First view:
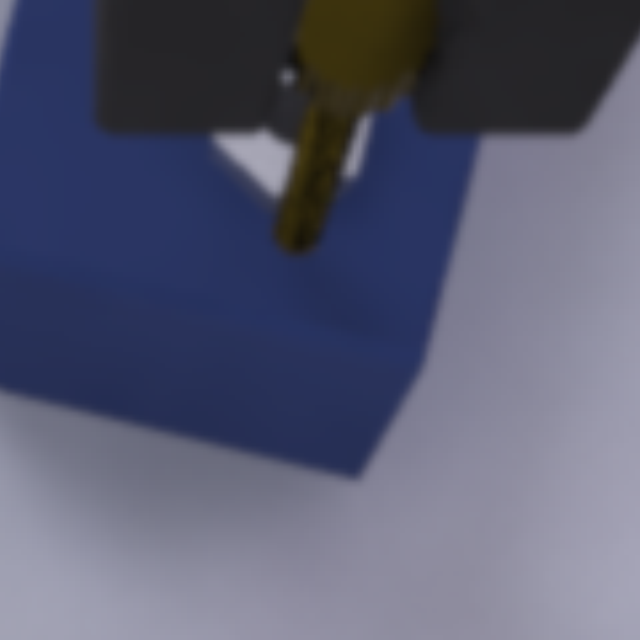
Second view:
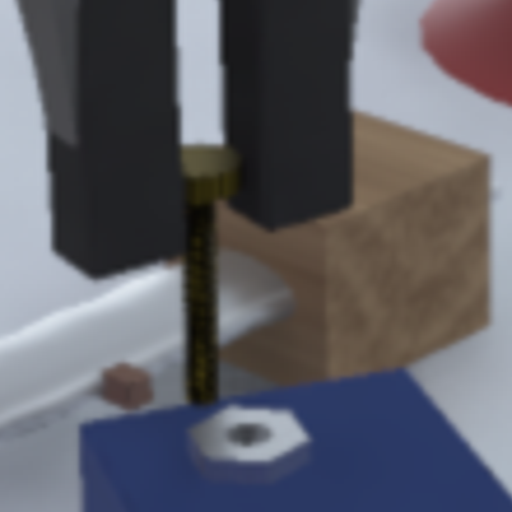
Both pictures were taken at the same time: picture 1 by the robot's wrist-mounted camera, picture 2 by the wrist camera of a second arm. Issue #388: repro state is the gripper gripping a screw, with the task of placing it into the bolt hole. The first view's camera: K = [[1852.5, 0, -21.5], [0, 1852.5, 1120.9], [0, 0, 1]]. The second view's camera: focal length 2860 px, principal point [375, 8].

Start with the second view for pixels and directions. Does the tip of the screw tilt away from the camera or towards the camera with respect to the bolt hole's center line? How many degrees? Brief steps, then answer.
If it were straight, the screw would be seen about 63° from end-on
It's seen about 64° from end-on
Its rear end leans 64 - 63 = 1° away from the camera, so its tip points towards the camera
Answer: Towards, 1°
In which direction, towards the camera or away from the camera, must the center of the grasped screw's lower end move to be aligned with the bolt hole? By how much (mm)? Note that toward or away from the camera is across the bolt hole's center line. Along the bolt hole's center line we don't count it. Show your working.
The second view: tip at [202, 399], bolt hole at [248, 434]
The first view: tip at [296, 232], bolt hole at [295, 113]
Let g be the gap along the axis, d the offset away from the second view's camera, and s the offset to the right in the second view
s ≈ -3.6 mm
In the second view it looks 2.9 mm out along the axis: 0.89 g + 0.46 d = 2.9
In the first view it looks -5.7 mm out along the axis: 0.49 g - 0.84 d + 0.21 s = -5.7
Solving: g = 0.2 mm, d = 6.0 mm
Answer: Towards, 6.0 mm
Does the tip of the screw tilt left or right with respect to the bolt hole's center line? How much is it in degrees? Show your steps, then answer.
Tip at [202, 399]
20 mm back along its center line: [198, 172]
If it were straight, that would be at [195, 172]
The difference has a component of 3.3 px right
At about 12.63 px/mm, that's 3.3 / 12.63 = 0.3 mm
Its rear end leans asin(0.3 / 20) = 1° that way, so its tip points left
Answer: Left, 1°
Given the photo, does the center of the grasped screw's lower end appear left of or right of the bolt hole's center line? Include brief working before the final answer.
Tip at [202, 399], bolt hole at [248, 434]
Gap along the axis ≈ 0.2 mm
Pushed straight in, it lands at [202, 401]
Its miss has a component of 44.7 px left
Scale that way ≈ 12.42 px/mm
Offset = 44.7 / 12.42 = 3.6 mm
Answer: Left
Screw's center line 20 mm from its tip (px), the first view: [360, 28]
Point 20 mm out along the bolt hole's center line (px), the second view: [242, 202]
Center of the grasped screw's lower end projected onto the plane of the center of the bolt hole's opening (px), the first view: [296, 234]
